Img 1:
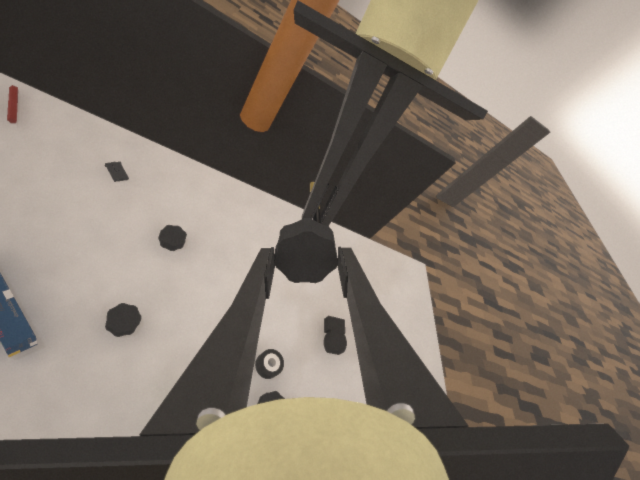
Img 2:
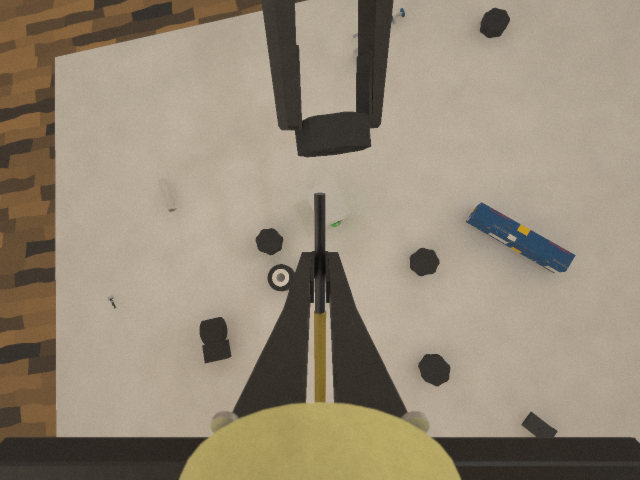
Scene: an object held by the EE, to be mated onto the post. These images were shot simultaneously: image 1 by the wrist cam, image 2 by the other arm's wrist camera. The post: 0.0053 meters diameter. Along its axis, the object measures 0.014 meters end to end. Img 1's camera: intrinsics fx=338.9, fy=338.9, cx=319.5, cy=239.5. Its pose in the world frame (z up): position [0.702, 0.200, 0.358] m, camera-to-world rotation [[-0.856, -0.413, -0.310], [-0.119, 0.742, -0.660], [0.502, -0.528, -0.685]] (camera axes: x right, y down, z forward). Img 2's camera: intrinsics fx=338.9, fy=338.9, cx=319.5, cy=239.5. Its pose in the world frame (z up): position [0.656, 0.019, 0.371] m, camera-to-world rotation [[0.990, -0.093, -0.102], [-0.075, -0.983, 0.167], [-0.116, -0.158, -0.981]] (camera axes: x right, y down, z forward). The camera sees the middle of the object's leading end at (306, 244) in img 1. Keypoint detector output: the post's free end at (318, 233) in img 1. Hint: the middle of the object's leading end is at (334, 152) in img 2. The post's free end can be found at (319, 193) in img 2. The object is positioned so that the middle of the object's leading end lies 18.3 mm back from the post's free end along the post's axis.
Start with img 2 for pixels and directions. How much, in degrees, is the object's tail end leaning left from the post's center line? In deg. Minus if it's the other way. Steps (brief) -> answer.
Leading end at (334, 152)
10 mm back along its center line: (331, 128)
If it were straight, that would be at (334, 128)
The difference has a component of 2.7 px left
At about 2.27 px/mm, that's 2.7 / 2.27 = 1.2 mm
Its tail end leans asin(1.2 / 10) = 7° that way, so its leading end points right
So: 7

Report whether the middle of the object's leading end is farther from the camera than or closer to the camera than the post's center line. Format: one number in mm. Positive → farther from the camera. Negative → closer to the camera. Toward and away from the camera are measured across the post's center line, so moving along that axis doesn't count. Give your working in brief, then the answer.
Img 2: leading end at (334, 152), post at (319, 193)
Img 1: leading end at (306, 244), post at (318, 233)
Let g be the gap along the axis, d the offset away from img 2's camera, and s the offset to the right in img 2
s ≈ 6.5 mm
In img 2 it looks 18.6 mm out along the axis: 0.98 g + 0.22 d = 18.6
In img 1 it looks 5.1 mm out along the axis: 0.31 g + 0.79 d - 0.52 s = 5.1
Solving: g = 18.2 mm, d = 3.6 mm
So: 3.6

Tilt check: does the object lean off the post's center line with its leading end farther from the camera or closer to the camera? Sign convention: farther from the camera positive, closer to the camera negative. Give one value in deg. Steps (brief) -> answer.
If it were straight, the object would be seen about 84° from end-on
It's seen about 95° from end-on
Its tail end leans 95 - 84 = 11° farther from the camera, so its leading end points closer to the camera
So: -11
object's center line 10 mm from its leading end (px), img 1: (306, 255)
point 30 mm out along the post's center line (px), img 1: (320, 252)
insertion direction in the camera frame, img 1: [-0.04, -0.33, 0.94]
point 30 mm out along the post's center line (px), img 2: (319, 124)
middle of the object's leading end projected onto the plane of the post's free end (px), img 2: (333, 192)
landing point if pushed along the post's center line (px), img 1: (306, 233)

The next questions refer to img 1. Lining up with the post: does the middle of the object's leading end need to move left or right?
right

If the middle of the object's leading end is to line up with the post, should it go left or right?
right
